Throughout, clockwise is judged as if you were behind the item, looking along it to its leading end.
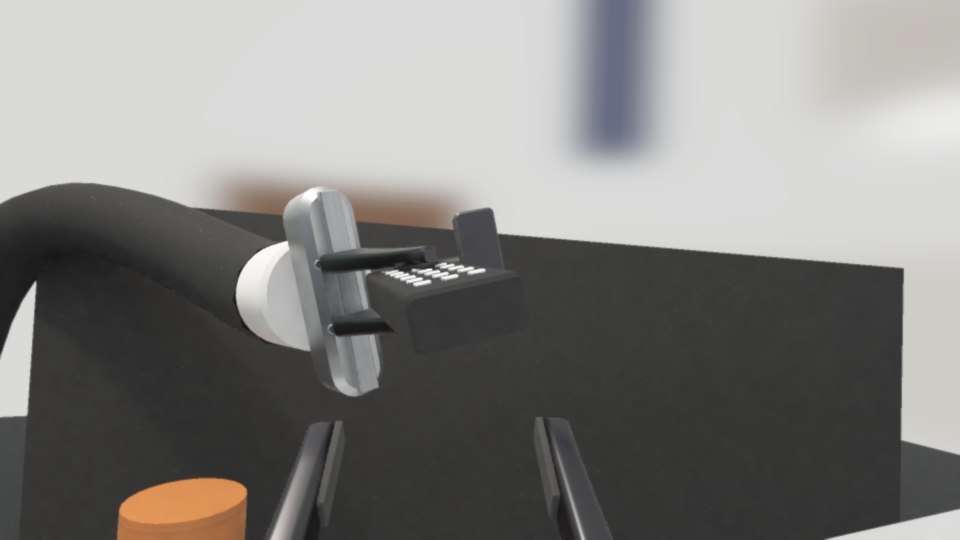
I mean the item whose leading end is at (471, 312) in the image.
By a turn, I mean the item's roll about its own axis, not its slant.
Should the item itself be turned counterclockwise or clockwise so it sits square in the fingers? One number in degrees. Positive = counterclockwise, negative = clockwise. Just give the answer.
0
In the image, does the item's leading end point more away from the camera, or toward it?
Toward
